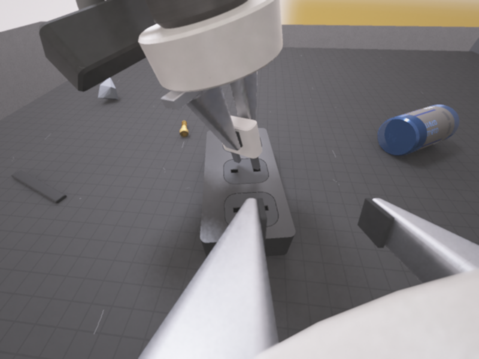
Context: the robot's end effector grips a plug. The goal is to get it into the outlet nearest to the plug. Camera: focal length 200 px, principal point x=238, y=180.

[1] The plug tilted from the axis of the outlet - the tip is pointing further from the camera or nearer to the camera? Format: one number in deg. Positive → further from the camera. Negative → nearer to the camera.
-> 2
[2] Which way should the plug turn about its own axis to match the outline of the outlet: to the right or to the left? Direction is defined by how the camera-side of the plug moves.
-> right
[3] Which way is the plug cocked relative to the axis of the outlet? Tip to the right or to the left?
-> right
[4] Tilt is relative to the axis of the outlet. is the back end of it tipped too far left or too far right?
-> left
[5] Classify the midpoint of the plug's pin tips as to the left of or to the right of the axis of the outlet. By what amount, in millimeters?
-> 1.0 mm right
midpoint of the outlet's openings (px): x=245, y=170
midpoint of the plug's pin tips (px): x=246, y=164
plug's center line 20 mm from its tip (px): x=242, y=148
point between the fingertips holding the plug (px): x=241, y=139
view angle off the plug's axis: 47°
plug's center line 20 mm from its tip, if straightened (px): x=247, y=147
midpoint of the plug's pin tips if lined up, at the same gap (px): x=245, y=164
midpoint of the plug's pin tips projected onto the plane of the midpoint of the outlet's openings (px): x=246, y=170
